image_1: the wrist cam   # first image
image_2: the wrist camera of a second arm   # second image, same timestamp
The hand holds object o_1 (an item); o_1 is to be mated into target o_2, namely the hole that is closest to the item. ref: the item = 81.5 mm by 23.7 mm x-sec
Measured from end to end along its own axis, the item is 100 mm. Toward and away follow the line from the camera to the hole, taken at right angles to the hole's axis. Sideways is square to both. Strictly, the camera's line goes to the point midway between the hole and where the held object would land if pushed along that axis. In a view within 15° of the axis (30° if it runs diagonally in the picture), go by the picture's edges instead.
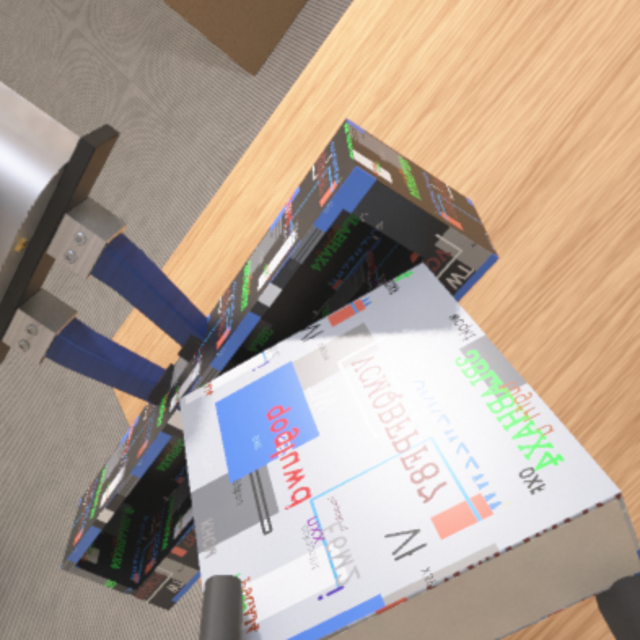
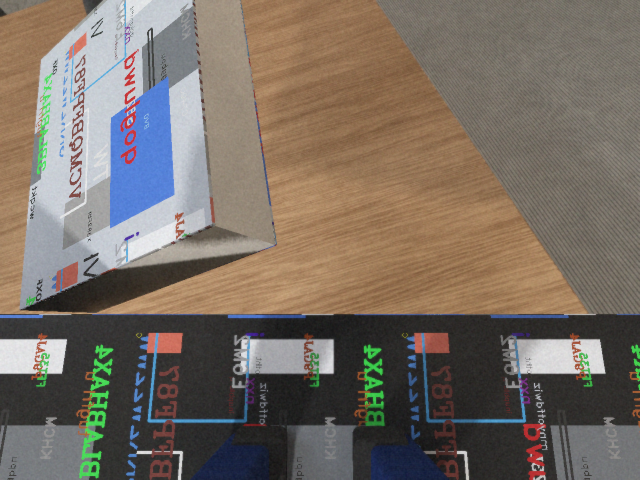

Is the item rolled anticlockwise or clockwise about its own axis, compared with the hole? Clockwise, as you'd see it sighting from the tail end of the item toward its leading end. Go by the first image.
Clockwise
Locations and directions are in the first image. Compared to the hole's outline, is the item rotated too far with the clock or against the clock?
with
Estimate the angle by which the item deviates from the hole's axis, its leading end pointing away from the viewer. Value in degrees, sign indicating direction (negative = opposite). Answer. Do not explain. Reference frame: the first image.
+5
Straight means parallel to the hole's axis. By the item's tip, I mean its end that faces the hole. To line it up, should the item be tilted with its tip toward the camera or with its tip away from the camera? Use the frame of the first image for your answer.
Tilt it 5° with its tip toward the camera.
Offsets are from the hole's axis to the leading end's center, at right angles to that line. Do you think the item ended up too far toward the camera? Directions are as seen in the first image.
No
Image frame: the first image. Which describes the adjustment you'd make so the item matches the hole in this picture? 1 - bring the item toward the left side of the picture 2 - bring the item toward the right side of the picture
1
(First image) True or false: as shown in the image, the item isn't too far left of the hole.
True
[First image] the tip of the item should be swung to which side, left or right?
right
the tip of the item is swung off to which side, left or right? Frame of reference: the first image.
left
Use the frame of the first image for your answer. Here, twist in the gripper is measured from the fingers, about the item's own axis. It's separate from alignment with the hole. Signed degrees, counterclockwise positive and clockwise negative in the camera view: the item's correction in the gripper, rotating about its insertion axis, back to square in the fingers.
-27°
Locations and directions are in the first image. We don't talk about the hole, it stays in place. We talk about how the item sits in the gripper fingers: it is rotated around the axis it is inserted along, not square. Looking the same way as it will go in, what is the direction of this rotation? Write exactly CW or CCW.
CCW
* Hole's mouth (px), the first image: (298, 340)
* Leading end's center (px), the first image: (315, 361)
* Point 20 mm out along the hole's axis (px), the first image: (299, 379)
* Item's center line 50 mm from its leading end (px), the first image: (360, 464)
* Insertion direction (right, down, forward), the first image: [0.04, -0.61, 0.79]
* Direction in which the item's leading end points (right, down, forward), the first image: [-0.15, -0.53, 0.84]
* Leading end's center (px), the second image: (139, 280)
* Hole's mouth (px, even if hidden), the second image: (135, 316)
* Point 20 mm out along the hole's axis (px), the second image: (143, 244)
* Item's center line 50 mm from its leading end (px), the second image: (136, 134)
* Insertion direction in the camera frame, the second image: [0.00, 0.97, -0.22]
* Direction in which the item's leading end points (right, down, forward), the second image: [0.17, 0.93, -0.32]
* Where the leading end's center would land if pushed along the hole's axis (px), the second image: (135, 316)
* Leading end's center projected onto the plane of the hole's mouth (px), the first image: (314, 341)
